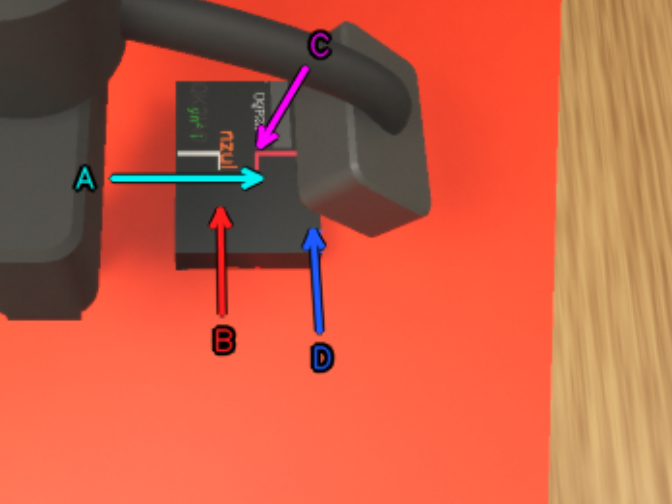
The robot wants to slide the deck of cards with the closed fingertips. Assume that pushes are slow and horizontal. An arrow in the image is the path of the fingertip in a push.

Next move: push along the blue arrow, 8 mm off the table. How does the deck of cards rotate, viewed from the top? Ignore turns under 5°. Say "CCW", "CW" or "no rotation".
CCW
